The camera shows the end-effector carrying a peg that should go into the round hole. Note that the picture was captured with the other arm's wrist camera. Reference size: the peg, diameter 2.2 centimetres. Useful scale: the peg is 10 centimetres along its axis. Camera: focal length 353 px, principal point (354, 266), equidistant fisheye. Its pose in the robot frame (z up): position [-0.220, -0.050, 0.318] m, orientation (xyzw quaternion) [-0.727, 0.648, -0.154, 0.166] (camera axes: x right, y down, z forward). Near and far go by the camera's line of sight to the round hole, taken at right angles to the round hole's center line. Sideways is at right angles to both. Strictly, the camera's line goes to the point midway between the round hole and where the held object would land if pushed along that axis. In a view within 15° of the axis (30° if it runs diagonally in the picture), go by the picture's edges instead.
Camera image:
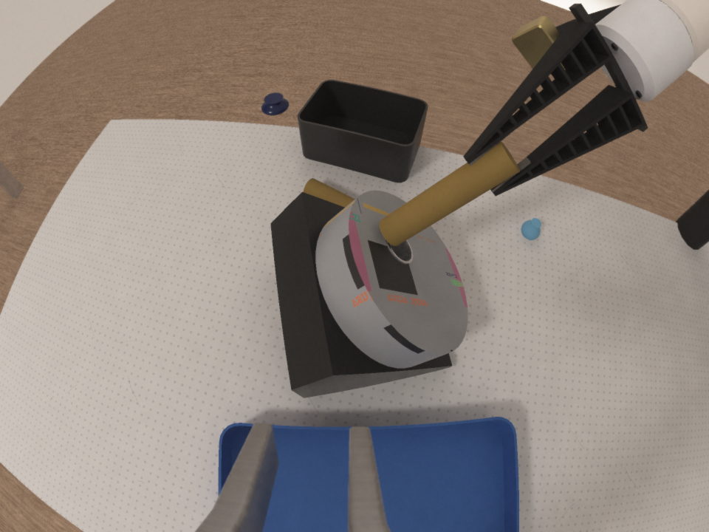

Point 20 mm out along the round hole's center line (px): (420, 232)

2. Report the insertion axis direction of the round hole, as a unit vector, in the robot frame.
[-0.20, 0.64, -0.74]
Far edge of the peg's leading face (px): (395, 228)
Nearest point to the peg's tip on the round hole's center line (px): (402, 244)
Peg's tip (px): (389, 232)
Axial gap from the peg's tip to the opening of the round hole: 2.3 mm

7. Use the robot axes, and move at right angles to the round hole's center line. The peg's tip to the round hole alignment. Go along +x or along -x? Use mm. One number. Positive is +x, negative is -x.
-4.1

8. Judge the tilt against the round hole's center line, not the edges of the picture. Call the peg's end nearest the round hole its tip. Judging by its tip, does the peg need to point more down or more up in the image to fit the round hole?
down
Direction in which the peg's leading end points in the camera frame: [-0.69, 0.42, 0.59]
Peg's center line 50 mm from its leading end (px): (445, 196)

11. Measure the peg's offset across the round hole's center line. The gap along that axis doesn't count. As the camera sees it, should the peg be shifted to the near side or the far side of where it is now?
the far side

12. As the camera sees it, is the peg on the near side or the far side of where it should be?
the near side
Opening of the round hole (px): (400, 245)

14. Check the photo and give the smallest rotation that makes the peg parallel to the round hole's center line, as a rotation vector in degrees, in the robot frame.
[-2, 0, 1]

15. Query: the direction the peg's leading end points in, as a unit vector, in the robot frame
[-0.19, 0.66, -0.72]
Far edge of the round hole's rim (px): (406, 241)
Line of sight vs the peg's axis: 61 degrees
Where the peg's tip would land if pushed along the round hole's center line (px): (387, 234)
